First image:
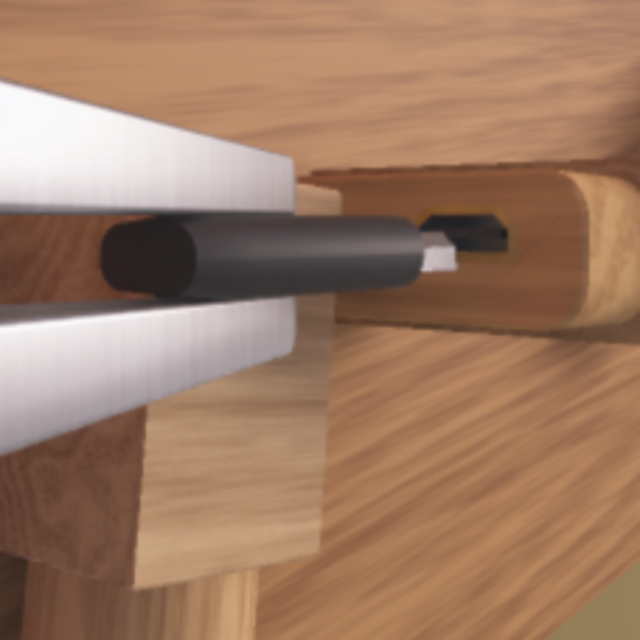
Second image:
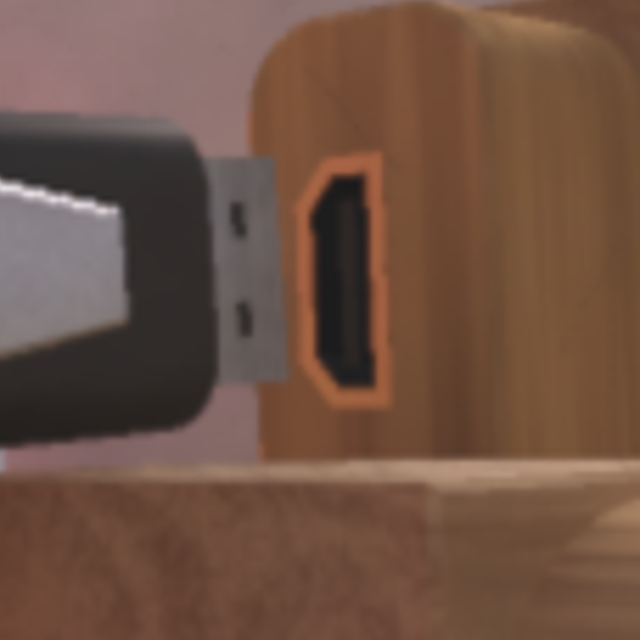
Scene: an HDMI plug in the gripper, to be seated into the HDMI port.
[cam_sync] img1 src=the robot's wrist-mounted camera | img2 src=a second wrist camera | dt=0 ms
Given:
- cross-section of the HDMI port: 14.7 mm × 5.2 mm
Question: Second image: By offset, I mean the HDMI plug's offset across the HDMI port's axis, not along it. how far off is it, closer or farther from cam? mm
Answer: closer, 2.3 mm
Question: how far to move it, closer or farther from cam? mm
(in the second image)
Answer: farther, 2.3 mm
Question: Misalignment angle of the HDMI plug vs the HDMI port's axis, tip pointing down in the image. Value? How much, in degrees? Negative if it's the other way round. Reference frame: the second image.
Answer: -3
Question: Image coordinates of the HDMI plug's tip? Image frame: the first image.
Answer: (411, 250)
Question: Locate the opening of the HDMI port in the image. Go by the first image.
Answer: (461, 233)
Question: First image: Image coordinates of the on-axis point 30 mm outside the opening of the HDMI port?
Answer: (318, 228)
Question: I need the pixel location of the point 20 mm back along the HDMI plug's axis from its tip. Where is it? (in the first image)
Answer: (303, 253)
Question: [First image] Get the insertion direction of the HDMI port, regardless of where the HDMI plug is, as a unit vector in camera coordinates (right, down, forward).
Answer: [0.64, 0.04, 0.77]
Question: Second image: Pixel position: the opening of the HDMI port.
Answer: (342, 281)
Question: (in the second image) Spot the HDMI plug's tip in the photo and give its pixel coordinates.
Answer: (256, 270)
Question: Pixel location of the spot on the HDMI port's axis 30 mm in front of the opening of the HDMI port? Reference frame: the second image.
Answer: (25, 268)
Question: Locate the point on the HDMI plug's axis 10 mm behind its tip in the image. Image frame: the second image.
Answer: (153, 274)
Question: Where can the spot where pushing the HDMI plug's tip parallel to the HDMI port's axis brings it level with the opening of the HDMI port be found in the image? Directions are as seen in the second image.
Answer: (369, 276)
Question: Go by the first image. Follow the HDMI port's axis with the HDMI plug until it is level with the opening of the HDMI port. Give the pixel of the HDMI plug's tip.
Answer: (463, 250)
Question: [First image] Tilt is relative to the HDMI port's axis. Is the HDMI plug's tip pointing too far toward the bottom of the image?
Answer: No
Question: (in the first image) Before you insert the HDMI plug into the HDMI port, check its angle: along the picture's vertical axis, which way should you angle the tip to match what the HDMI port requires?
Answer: Down
